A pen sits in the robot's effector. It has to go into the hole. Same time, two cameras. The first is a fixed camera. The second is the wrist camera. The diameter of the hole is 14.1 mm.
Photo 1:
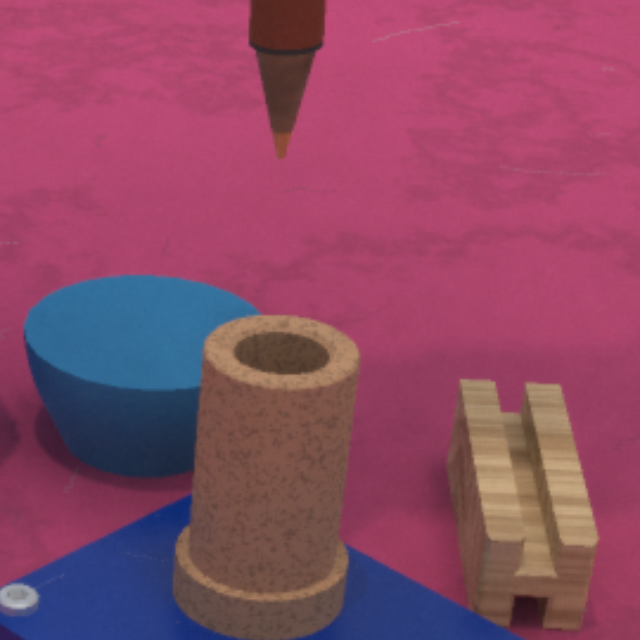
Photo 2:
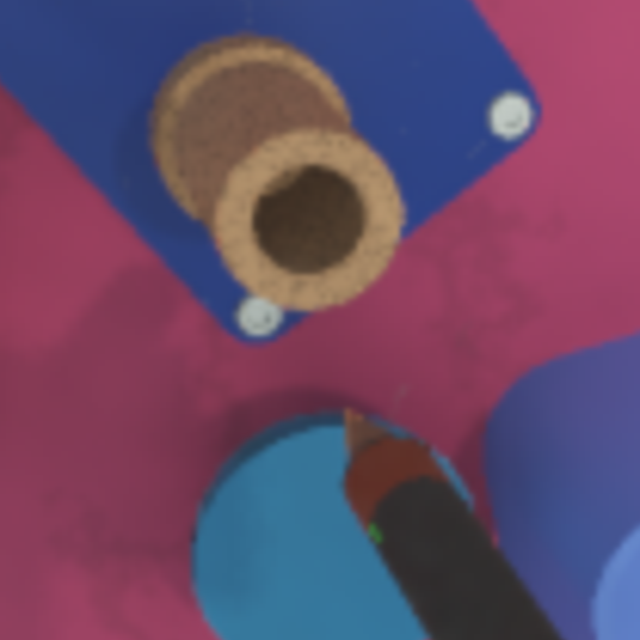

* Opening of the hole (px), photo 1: [281, 349]
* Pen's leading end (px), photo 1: [280, 157]
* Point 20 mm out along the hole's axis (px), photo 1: [294, 222]
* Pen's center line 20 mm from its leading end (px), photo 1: [287, 22]
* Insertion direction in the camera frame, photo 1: [-0.02, 0.80, 0.60]
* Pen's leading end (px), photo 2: [348, 413]
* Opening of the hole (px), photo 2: [311, 222]
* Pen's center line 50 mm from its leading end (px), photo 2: [489, 631]
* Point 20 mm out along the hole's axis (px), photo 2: [348, 276]
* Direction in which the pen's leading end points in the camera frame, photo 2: [-0.37, -0.47, 0.81]
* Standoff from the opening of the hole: 23.0 mm
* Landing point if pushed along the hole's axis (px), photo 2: [306, 342]
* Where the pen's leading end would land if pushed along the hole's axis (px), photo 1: [267, 300]

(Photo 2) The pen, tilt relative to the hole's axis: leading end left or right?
Left

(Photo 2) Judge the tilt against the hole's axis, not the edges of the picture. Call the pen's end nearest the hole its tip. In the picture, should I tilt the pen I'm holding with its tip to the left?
No

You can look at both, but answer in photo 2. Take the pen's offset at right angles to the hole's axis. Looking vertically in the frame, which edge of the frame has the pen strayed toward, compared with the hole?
The bottom edge

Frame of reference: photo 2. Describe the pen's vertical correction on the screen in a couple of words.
Move it up

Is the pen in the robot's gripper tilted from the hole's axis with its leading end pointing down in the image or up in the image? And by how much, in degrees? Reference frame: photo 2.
Up, 2°

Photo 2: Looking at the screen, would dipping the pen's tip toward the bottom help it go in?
Yes

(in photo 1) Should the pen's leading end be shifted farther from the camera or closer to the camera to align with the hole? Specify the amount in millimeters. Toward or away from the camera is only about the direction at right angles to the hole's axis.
Closer, 15.5 mm

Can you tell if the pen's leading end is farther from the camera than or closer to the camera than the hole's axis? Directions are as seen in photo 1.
Farther

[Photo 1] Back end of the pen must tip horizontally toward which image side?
Right
